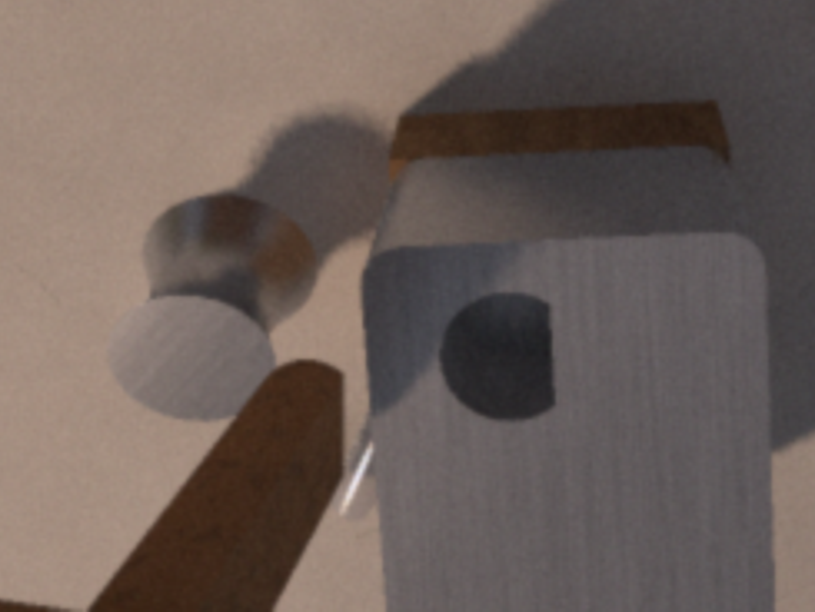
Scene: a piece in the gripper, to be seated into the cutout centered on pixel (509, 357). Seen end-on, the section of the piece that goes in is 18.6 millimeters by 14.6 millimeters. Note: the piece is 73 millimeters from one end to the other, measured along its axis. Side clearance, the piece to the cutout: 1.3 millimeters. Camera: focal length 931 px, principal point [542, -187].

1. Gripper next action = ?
Swing the piece's tail end 9° right and 6° away from the camera, pivoting on its tip. Turn it 3° counterclockwise, as seen from its tail end. Shift the piece 27 mm right and 14 mm towards the camera. Then slide it straight in.
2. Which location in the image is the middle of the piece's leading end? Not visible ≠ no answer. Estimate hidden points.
[311, 420]
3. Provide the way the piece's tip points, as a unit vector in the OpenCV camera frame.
[0.15, 0.02, 0.99]
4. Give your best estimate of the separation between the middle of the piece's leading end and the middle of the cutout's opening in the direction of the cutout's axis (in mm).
3 mm
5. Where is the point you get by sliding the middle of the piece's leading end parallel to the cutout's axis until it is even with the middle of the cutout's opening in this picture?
[316, 406]
